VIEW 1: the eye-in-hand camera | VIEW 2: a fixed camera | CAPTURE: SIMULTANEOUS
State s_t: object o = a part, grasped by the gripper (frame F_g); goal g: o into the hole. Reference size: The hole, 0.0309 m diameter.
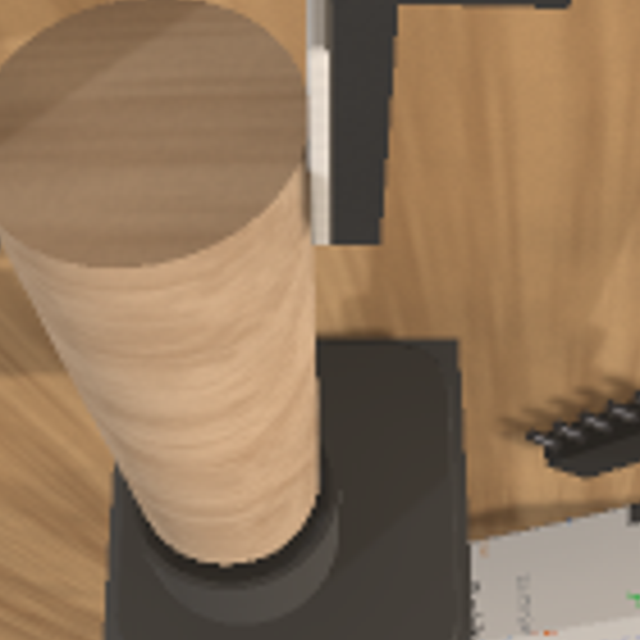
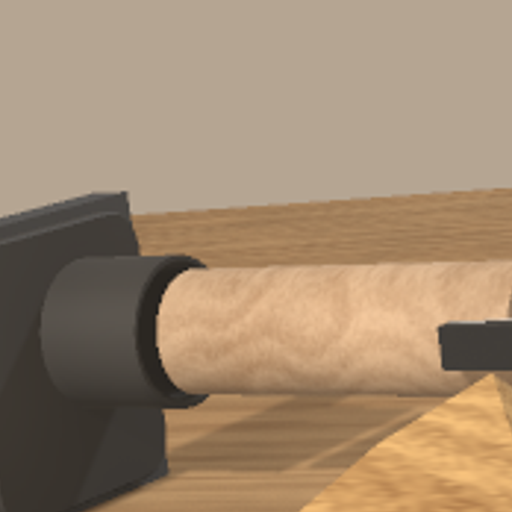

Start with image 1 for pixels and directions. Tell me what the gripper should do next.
It's lined up and straight, so slide it straight in.
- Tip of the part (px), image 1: x=227, y=476
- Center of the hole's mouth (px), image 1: x=229, y=484
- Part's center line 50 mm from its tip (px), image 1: x=191, y=340
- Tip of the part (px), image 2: x=196, y=331
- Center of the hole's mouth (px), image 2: x=183, y=332
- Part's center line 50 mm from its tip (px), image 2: x=374, y=330
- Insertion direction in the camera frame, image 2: [-0.83, -0.03, 0.56]
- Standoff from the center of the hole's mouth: 3.8 mm
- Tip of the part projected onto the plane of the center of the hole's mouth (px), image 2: x=183, y=332
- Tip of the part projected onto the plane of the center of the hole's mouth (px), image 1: x=229, y=484

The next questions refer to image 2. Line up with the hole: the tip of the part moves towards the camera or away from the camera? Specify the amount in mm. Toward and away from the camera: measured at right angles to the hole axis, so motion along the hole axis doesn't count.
0.0 mm
